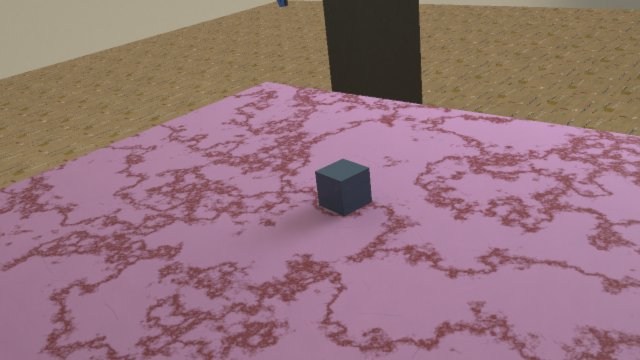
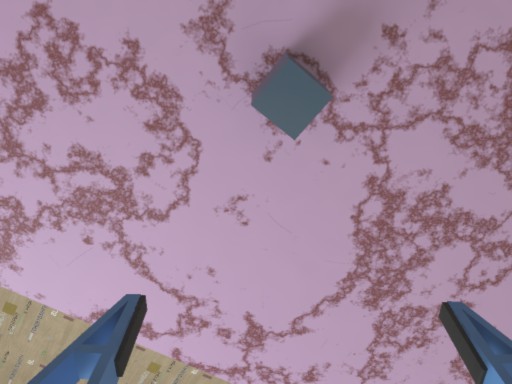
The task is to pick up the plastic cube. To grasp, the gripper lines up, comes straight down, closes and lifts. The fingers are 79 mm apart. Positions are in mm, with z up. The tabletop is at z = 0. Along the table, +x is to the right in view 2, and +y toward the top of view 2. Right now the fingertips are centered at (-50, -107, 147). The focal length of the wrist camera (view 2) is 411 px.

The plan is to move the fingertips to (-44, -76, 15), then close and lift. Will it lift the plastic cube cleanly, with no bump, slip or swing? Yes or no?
Yes

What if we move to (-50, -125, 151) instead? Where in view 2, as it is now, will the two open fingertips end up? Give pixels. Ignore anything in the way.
(151, 362) and (432, 369)

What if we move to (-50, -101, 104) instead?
(175, 211) and (395, 216)

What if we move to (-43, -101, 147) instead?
(170, 285) and (470, 292)
